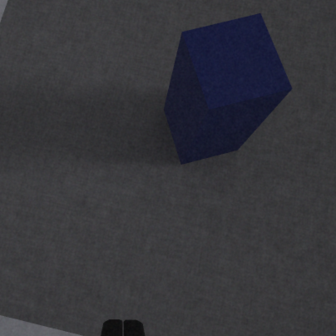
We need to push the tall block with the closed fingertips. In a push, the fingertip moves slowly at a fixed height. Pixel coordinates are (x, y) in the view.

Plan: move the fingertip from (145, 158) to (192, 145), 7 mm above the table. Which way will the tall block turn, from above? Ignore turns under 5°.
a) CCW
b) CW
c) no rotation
a
